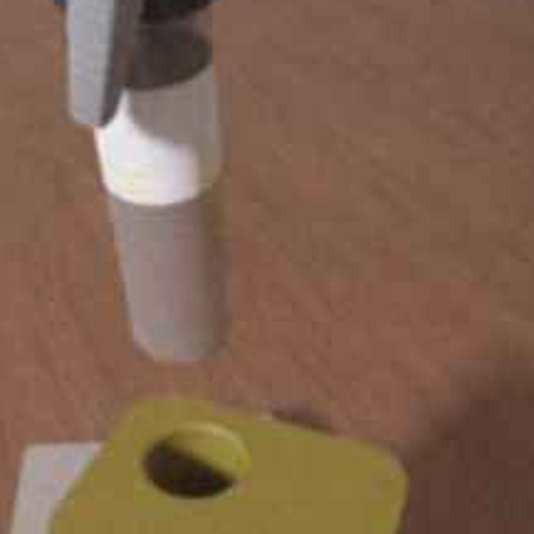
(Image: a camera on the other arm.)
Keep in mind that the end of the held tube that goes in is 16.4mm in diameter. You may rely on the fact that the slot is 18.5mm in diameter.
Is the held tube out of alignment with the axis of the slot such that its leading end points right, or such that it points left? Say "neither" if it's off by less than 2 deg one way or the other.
Right

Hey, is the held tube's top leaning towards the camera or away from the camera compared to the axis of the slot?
Towards

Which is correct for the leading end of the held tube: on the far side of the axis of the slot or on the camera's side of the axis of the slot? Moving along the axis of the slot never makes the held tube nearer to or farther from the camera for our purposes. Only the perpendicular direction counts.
Far side

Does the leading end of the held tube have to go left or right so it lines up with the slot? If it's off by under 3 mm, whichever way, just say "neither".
neither
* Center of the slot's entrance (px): (195, 459)
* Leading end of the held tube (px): (182, 330)
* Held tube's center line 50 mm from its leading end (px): (148, 54)
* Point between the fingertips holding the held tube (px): (134, 83)
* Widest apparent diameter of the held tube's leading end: 85 px
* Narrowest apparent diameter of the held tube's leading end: 61 px
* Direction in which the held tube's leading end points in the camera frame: [0.06, 0.66, 0.75]
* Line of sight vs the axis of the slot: 45 deg
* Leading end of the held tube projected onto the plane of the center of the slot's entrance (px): (186, 442)
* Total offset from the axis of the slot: 4.8 mm
